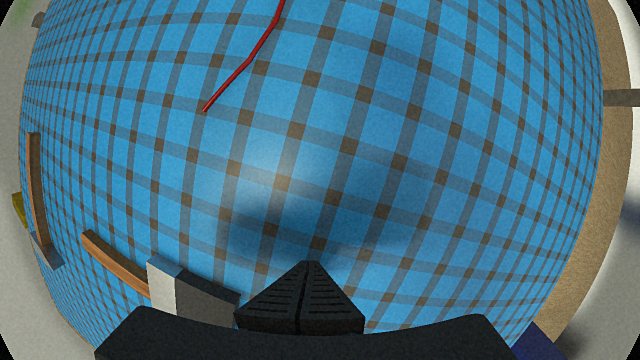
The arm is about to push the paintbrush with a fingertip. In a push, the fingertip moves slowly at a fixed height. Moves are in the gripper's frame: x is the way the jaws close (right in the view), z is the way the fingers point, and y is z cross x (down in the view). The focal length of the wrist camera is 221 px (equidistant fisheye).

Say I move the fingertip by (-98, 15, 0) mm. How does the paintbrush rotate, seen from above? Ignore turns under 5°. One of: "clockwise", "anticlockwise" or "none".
none
